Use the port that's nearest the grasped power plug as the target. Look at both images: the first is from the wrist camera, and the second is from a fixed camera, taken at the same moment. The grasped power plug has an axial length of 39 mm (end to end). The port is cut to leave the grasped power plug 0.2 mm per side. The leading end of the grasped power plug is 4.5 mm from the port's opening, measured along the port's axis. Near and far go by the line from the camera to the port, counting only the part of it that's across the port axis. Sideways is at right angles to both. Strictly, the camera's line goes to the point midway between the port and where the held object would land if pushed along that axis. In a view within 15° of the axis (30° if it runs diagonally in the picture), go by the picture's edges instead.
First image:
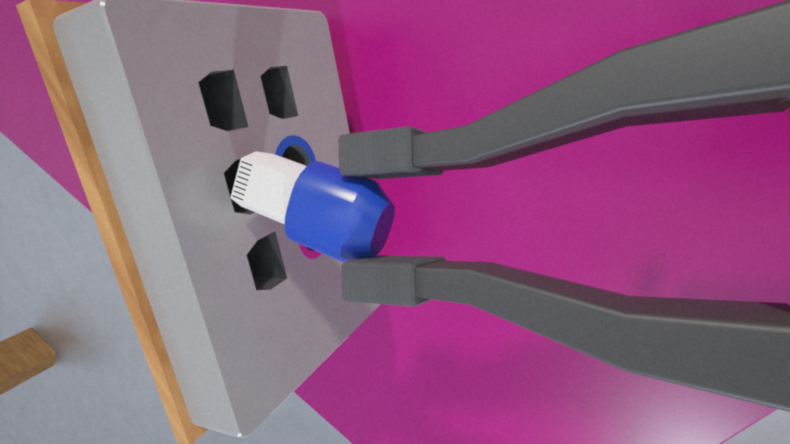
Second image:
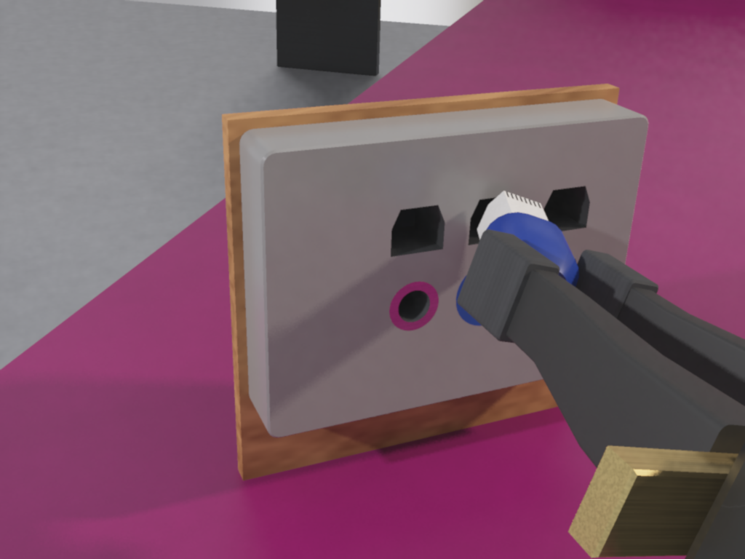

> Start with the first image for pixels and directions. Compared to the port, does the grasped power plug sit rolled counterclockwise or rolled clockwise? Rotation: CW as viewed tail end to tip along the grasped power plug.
clockwise
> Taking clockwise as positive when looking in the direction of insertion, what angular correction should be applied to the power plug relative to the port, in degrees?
-18°
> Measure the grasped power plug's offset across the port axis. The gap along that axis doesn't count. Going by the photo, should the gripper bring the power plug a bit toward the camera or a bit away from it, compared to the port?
A bit away from the camera, 2 mm.
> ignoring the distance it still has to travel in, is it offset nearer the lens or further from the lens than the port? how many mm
nearer the lens, 2 mm
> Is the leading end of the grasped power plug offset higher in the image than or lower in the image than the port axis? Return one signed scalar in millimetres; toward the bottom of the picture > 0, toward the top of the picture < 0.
-2
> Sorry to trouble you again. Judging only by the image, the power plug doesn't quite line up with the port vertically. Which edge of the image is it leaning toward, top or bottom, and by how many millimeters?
Top, 2 mm
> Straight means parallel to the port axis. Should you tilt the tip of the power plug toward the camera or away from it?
away
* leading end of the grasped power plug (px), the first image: [250, 179]
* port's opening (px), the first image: [246, 186]
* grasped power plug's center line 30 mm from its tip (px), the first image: [349, 217]
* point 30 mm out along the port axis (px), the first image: [336, 180]
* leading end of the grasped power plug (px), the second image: [512, 217]
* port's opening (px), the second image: [495, 219]
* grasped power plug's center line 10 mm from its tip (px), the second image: [518, 233]
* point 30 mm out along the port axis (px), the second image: [558, 264]
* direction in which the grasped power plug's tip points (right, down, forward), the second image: [-0.01, -0.46, 0.89]
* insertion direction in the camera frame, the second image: [-0.39, -0.41, 0.82]
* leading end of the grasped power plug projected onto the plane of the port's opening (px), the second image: [503, 211]
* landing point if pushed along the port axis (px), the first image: [238, 180]
